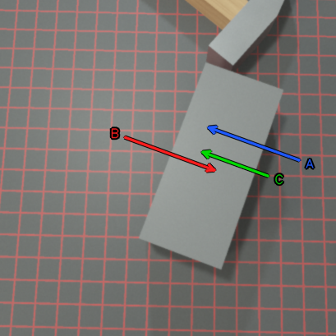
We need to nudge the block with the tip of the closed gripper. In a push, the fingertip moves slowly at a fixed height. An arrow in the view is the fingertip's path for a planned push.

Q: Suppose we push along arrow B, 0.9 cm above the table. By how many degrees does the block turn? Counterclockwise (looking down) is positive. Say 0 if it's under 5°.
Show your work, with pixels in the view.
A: The push goes from [125, 137] to [214, 170].
In the view, it goes mostly right.
The center of mass is at [210, 166].
The push's line passes through the center of mass.
Pushing right, through the center of mass, slides it with almost no turn.
Answer: 0
